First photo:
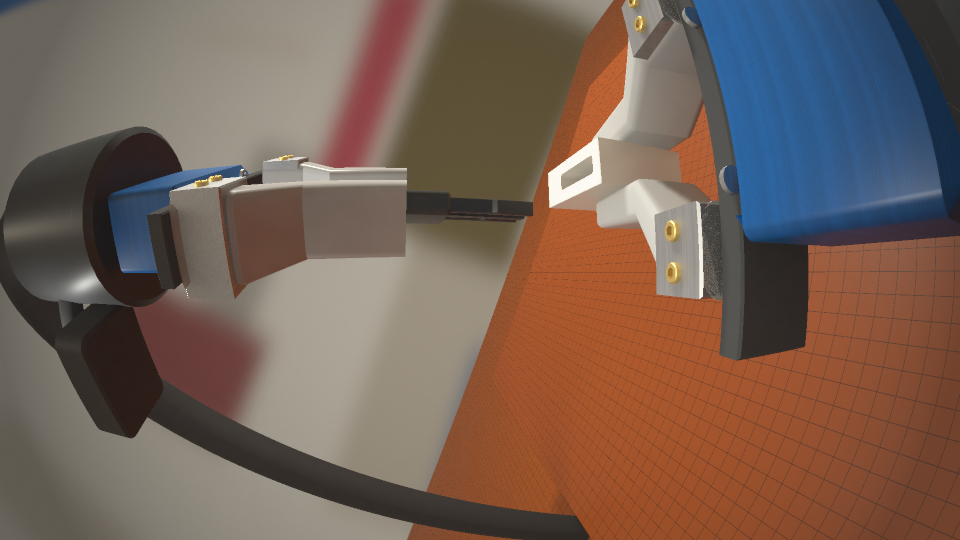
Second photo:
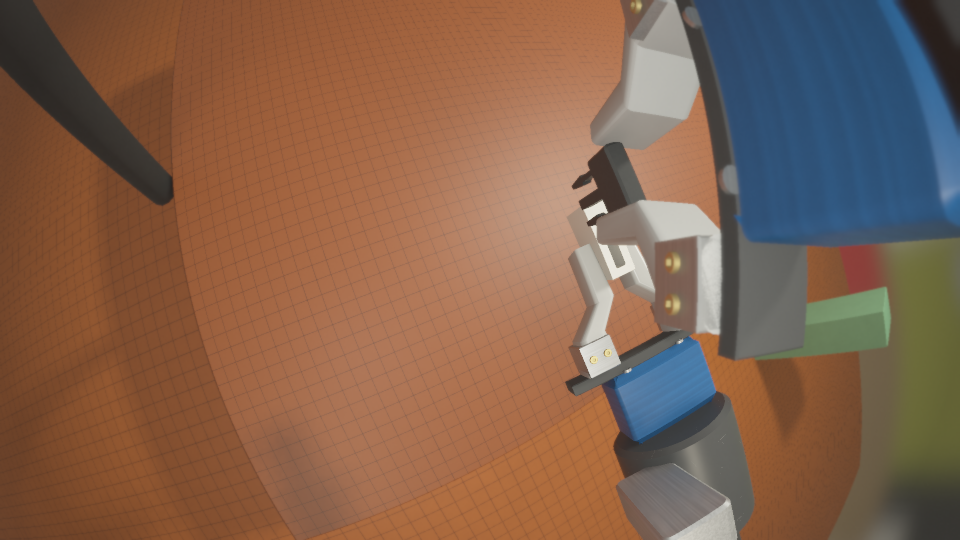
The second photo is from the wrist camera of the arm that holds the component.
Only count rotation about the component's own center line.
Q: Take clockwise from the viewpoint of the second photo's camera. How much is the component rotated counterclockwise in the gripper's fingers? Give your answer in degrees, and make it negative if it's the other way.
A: 21

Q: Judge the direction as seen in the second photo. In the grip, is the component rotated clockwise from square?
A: No

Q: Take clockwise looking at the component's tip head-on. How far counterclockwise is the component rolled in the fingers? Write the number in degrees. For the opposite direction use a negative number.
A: -21
